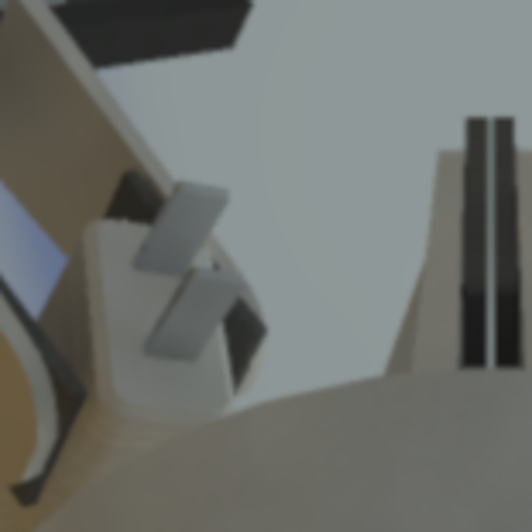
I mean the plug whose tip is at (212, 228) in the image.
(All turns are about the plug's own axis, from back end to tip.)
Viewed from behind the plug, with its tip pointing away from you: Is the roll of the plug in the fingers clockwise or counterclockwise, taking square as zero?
Counterclockwise

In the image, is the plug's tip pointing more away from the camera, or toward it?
Toward

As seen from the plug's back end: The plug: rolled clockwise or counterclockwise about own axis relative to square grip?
Counterclockwise
